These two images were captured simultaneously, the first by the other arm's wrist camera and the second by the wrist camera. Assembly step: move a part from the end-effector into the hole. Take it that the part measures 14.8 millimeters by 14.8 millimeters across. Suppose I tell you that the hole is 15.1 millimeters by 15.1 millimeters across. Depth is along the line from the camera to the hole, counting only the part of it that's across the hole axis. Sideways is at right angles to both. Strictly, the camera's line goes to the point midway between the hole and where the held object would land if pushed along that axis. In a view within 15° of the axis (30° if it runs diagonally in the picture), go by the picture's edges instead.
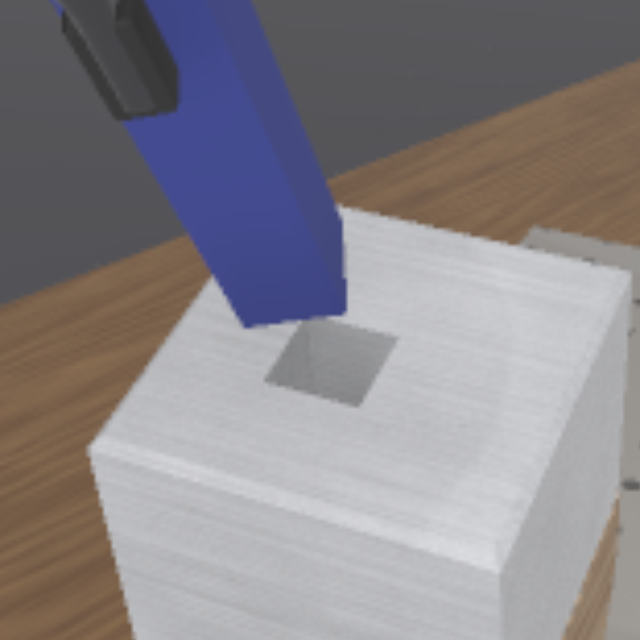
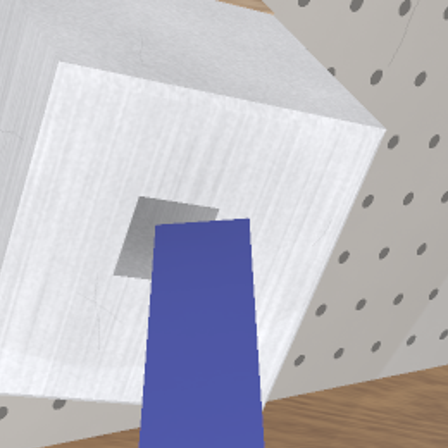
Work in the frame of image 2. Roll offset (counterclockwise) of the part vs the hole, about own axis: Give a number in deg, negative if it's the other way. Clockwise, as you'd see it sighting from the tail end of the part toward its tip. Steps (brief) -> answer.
Across its tip, its midline runs from (160, 267) to (252, 261)
Matched to the hole, that would run from (162, 250) to (249, 278)
So it's rolled about 24° counterclockwise
So: 24

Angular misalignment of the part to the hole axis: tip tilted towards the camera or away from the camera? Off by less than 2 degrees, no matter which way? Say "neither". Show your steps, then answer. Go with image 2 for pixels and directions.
Tip at (206, 264)
30 mm back along its center line: (206, 359)
If it were straight, that would be at (278, 372)
The difference has a component of 41.4 px towards the camera
At about 5.13 px/mm, that's 41.4 / 5.13 = 8.1 mm
Its tail end leans asin(8.1 / 30) = 16° that way, so its tip points away from the camera
So: away

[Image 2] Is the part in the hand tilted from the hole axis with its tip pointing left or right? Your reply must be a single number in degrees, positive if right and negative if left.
15

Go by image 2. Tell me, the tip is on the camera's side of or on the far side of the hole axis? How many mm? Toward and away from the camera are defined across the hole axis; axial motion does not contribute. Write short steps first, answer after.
Image 2: tip at (206, 264), hole at (166, 242)
Image 1: tip at (293, 274), hole at (331, 359)
Let g be the gap along the axis, d the offset away from image 2's camera, and s the offset to the right in image 2
s ≈ 3.5 mm
In image 2 it looks 6.4 mm out along the axis: 0.6 g + 0.8 d - 0.01 s = 6.4
In image 1 it looks -4.2 mm across the axis (right is positive): 0.94 d - 0.34 s = -4.2
Solving: g = 15.0 mm, d = -3.2 mm
So: camera's side, 3.2 mm
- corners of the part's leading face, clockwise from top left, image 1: (242, 236), (342, 221), (347, 314), (243, 328)
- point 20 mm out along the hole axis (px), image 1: (321, 255)
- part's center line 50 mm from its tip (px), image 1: (193, 70)
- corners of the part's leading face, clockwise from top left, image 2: (155, 224), (249, 218), (254, 302), (164, 308)
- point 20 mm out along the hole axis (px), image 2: (207, 305)
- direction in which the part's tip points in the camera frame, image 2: [0.00, -0.59, 0.80]
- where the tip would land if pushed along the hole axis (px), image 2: (174, 217)
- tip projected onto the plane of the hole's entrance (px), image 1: (302, 351)

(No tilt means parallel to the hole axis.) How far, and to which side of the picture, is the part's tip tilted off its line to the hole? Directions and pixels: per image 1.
10° to the right

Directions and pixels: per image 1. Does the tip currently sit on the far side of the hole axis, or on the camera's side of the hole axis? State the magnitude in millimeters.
far side, 2.2 mm

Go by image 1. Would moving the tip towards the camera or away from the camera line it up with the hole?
towards
